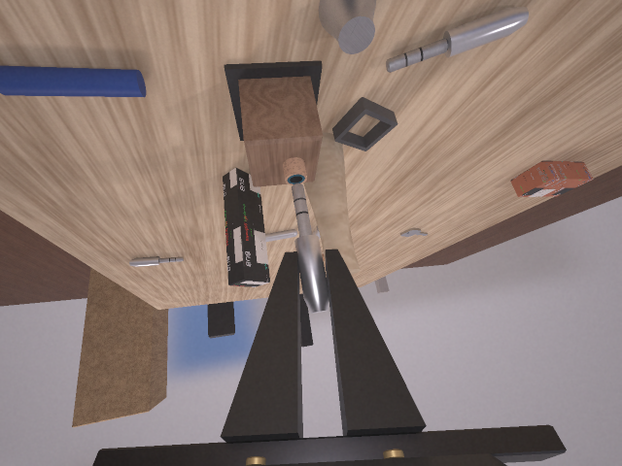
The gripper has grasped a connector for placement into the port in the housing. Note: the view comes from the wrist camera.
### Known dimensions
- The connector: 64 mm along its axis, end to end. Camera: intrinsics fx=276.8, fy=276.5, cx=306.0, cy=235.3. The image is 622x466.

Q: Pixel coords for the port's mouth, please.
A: [296, 179]
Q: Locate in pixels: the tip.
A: [297, 185]
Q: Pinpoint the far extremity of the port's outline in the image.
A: [296, 182]
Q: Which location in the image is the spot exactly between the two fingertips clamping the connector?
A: [311, 259]
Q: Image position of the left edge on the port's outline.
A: [289, 180]
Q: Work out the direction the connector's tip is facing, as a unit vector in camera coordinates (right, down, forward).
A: [-0.16, -0.93, 0.33]
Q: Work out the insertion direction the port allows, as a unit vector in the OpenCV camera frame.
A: [-0.15, -0.93, 0.34]
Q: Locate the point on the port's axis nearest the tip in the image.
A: [297, 186]
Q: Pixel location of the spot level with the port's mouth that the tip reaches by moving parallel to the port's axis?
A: [296, 178]
